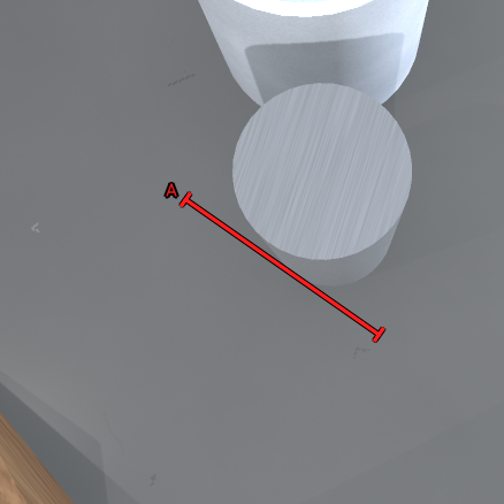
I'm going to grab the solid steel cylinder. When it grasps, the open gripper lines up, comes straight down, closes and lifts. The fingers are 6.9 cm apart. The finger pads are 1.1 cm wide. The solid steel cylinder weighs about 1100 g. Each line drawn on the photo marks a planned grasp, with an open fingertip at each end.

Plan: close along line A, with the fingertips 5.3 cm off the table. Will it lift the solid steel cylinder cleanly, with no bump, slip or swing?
No.
